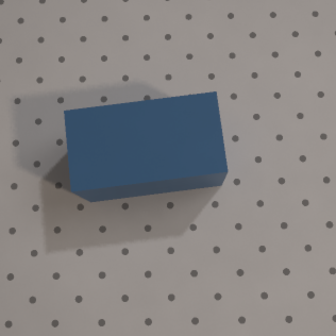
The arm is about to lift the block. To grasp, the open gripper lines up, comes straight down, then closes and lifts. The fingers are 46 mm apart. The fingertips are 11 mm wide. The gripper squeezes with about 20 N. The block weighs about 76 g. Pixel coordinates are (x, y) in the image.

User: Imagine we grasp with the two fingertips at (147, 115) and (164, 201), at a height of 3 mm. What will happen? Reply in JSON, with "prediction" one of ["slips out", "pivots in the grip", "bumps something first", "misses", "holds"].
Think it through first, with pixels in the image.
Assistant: Way in: clear.
The fingers overlap it by 31 mm from their tips.
Width at the pads: 36 mm
Once gripped, the pads press on it head-on.
Weight: about 76 g
Center of mass: (148, 151), 2 mm horizontally from the middle of where it's gripped
The pads can hold that.
Answer: {"prediction": "holds"}
